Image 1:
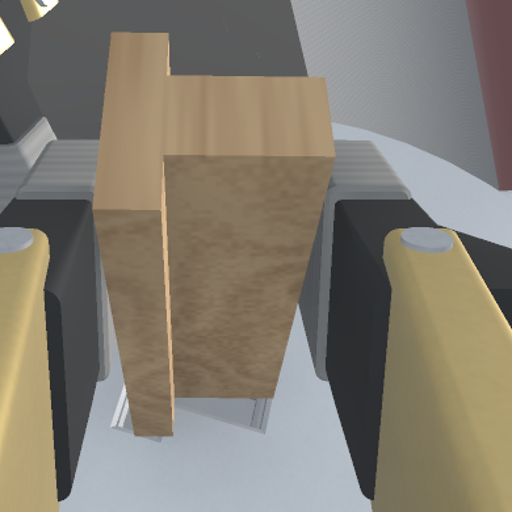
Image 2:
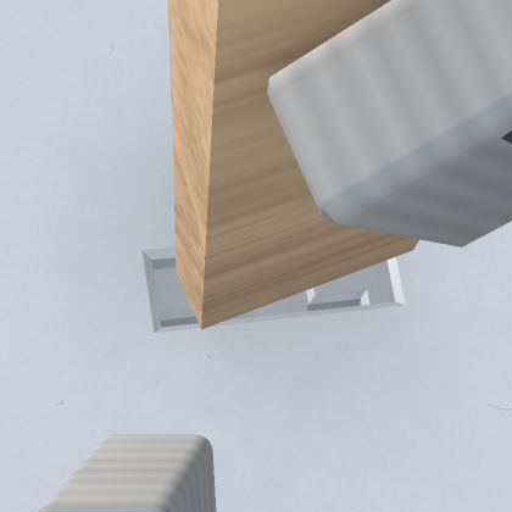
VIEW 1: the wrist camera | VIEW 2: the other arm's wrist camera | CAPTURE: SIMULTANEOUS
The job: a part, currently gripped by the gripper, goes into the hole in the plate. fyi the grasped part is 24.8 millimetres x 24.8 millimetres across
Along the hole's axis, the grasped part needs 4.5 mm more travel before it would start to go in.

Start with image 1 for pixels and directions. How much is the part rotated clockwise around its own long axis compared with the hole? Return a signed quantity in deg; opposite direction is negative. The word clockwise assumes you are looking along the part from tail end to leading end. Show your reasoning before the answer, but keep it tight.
Across its leading end, its midline runs from (138, 367) to (271, 368)
Matched to the hole, that would run from (141, 351) to (270, 384)
So it's rolled about 15° counterclockwise
Answer: -15
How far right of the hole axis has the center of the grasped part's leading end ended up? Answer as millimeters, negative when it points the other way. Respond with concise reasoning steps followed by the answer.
Leading end at (205, 367), hole at (202, 376)
Gap along the axis ≈ 4.5 mm
Pushed straight in, it lands at (202, 375)
Its miss has a component of 0.4 px left
Scale that way ≈ 5.26 px/mm
Offset = 0.4 / 5.26 = 0.1 mm
Answer: -0.1
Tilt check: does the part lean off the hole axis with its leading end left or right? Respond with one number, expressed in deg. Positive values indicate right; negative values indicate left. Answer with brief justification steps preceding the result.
Leading end at (205, 367)
50 mm back along its center line: (211, 228)
If it were straight, that would be at (246, 240)
The difference has a component of 36.8 px left
At about 7.5 px/mm, that's 36.8 / 7.5 = 4.9 mm
Its tail end leans asin(4.9 / 50) = 6° that way, so its leading end points right
Answer: 6
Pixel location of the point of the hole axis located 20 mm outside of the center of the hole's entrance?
(215, 337)
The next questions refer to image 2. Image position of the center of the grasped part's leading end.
(264, 185)
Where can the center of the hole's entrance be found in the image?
(263, 203)
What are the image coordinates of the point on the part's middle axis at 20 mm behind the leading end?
(278, 104)
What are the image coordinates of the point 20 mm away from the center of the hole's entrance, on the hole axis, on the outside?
(275, 110)
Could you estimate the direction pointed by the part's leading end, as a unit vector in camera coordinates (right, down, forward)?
[-0.21, 0.17, 0.96]
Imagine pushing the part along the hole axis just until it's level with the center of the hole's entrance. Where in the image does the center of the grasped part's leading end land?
(262, 204)
